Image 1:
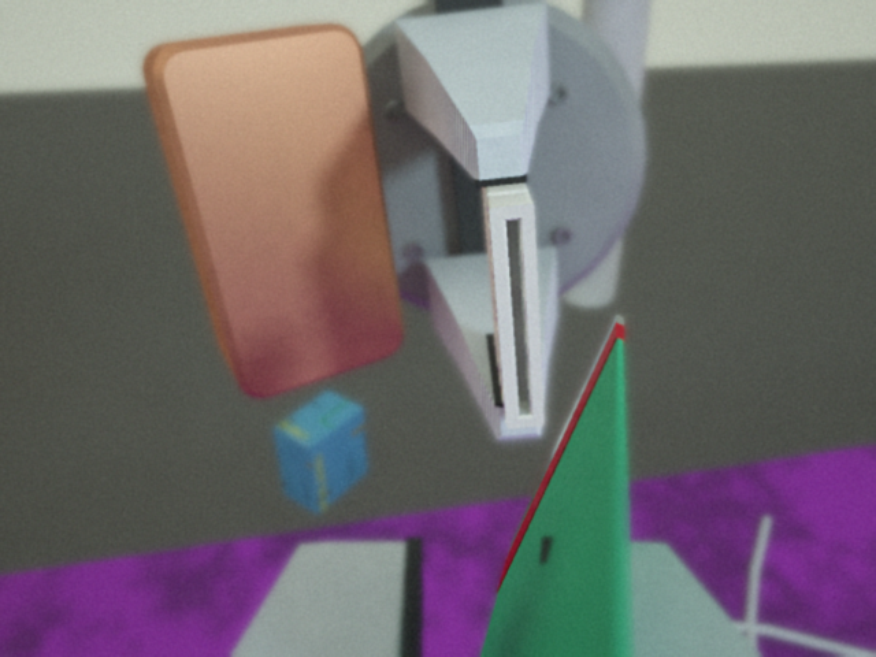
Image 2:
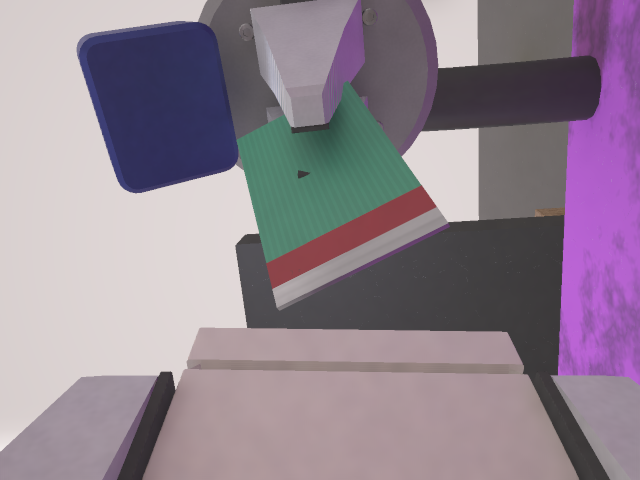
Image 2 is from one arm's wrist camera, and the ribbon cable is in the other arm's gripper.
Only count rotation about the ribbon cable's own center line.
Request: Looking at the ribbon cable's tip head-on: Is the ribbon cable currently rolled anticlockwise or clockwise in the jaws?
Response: Anticlockwise
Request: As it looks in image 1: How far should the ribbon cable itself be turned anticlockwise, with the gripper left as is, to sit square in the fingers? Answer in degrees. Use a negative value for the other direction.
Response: 20
